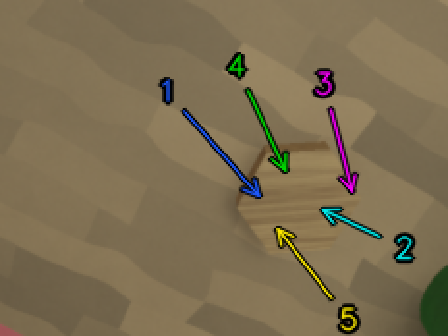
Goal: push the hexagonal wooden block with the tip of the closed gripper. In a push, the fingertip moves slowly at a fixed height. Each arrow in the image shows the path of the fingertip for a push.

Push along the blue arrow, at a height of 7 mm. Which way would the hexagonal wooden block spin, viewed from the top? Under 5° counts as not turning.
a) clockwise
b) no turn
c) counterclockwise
c
